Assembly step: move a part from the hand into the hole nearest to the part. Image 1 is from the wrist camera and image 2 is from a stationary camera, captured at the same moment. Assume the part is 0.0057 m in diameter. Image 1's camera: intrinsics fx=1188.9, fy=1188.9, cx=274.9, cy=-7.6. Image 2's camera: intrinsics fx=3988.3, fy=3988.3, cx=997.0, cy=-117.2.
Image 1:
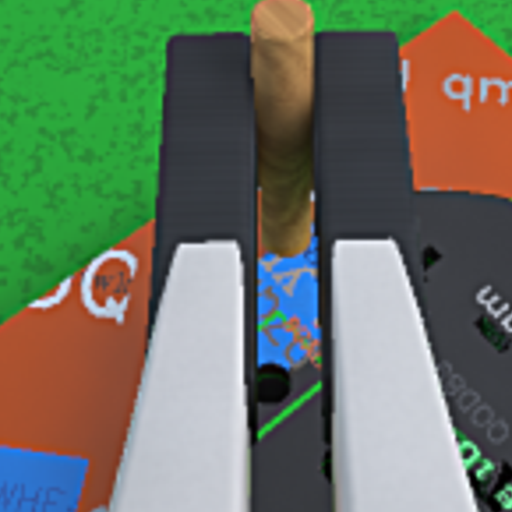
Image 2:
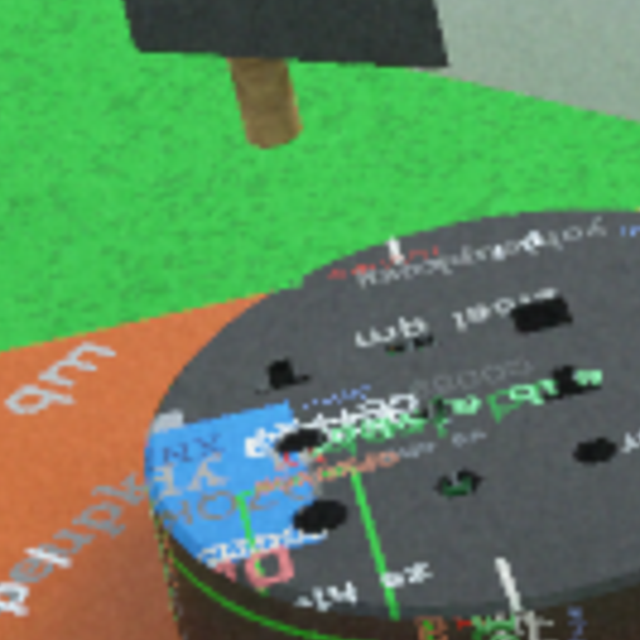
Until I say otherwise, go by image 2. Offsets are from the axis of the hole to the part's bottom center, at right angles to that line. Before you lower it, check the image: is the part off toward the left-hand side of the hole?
No

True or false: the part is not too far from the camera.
False
